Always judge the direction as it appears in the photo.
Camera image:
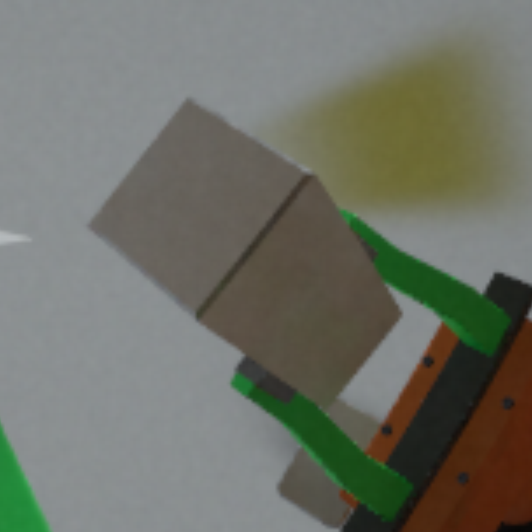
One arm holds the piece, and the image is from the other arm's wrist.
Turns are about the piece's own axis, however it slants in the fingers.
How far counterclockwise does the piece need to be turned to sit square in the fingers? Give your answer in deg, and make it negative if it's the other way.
8
